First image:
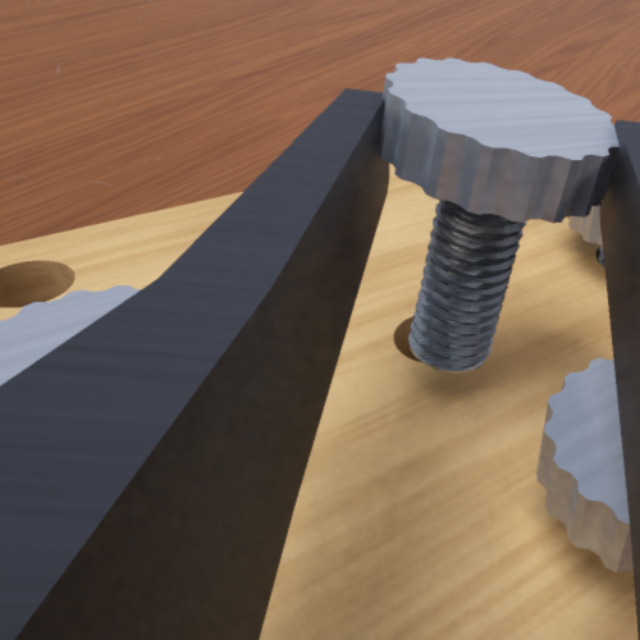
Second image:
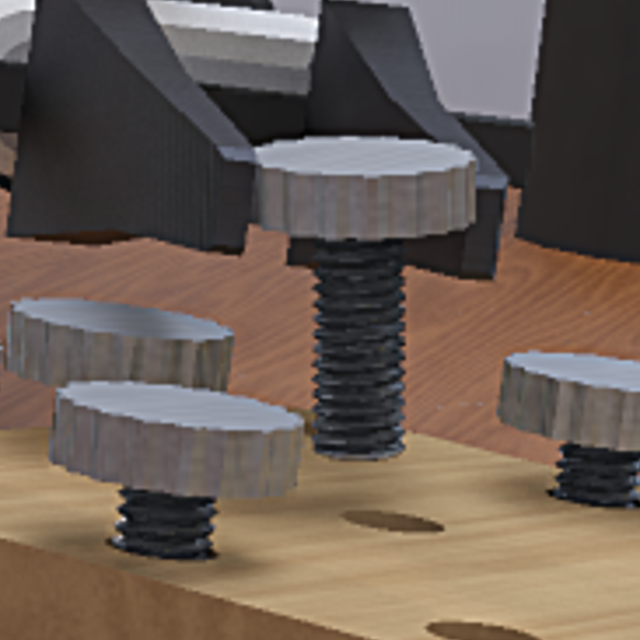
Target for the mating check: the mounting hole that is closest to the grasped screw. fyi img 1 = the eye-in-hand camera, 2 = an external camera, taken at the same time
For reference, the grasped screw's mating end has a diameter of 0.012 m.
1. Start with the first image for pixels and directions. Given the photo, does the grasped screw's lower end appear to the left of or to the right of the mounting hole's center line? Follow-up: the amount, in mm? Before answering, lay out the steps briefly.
Tip at [448, 348], mounting hole at [435, 337]
Gap along the axis ≈ 6.6 mm
Pushed straight in, it lands at [446, 382]
Its miss has a component of 13.7 px to the right
Scale that way ≈ 6.51 px/mm
Offset = 13.7 / 6.51 = 2.1 mm
=> right, 2.1 mm

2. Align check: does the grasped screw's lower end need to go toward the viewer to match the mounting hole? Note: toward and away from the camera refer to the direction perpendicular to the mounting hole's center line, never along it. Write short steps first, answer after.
The first image: tip at [448, 348], mounting hole at [435, 337]
The second image: tip at [358, 451], mounting hole at [392, 521]
Let g be the gap along the axis, d the offset away from the first image's camera, and s the offset to the right in the first image
s ≈ 2.1 mm
In the first image it looks -1.5 mm out along the axis: 0.78 g + 0.63 d - 0.01 s = -1.5
In the second image it looks 8.1 mm out along the axis: 0.98 g - 0.16 d - 0.06 s = 8.1
Solving: g = 6.7 mm, d = -10.6 mm
=> no

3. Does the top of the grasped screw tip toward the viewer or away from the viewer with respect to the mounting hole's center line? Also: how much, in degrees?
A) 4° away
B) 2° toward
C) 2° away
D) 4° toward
C

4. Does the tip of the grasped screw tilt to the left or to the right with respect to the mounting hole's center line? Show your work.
Tip at [448, 348]
30 mm back along its center line: [494, 161]
If it were straight, that would be at [460, 159]
The difference has a component of 34.6 px to the right
At about 8.17 px/mm, that's 34.6 / 8.17 = 4.2 mm
Its top leans asin(4.2 / 30) = 8° that way, so its tip points to the left
=> left
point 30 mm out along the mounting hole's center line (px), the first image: [443, 168]
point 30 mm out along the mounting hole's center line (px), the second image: [425, 283]
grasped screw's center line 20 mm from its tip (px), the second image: [359, 294]
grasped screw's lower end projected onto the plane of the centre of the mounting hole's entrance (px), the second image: [351, 503]
